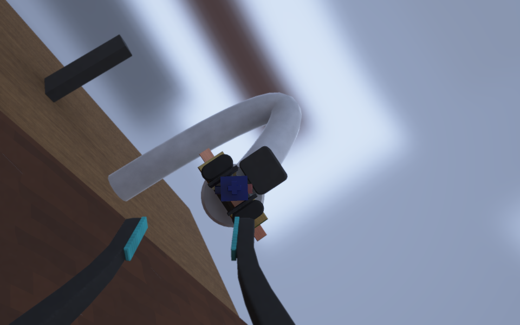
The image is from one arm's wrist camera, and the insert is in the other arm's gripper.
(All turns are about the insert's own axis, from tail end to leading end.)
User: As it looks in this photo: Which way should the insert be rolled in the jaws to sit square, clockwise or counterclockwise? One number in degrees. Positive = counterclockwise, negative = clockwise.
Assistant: 32
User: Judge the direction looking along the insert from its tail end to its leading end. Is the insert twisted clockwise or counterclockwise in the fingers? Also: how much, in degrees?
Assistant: 32 degrees counterclockwise
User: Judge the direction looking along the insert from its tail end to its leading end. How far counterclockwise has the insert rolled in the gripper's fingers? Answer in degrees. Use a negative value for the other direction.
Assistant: 32
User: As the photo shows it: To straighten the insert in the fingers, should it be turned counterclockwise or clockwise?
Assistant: Counterclockwise
